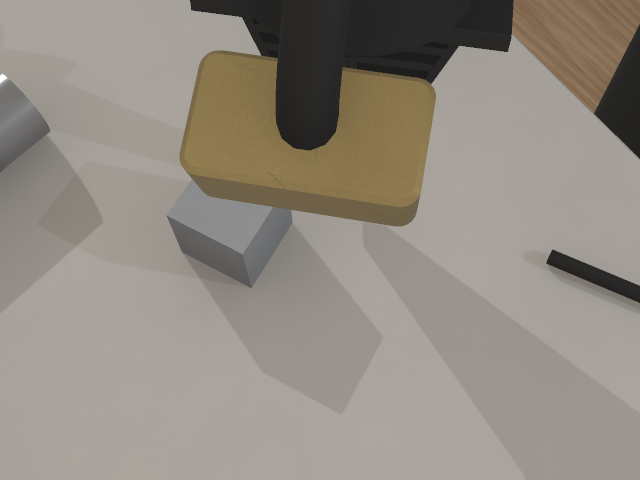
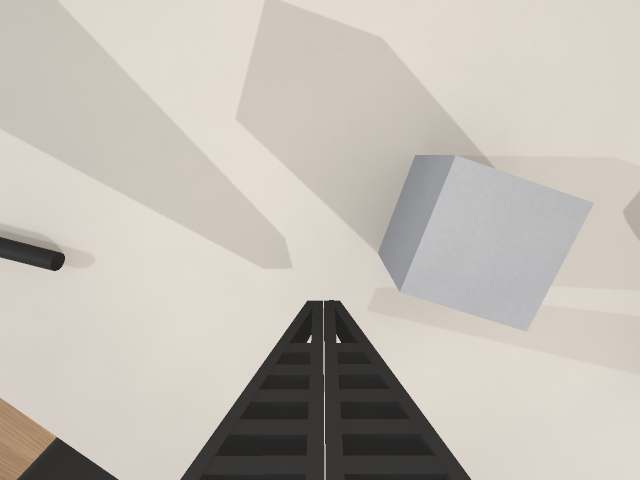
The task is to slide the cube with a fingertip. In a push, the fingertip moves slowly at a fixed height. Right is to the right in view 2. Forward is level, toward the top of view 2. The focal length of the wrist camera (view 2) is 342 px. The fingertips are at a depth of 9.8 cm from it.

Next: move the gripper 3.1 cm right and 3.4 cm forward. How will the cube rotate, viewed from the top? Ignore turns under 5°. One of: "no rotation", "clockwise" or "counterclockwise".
clockwise

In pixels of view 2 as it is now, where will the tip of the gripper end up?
(444, 192)
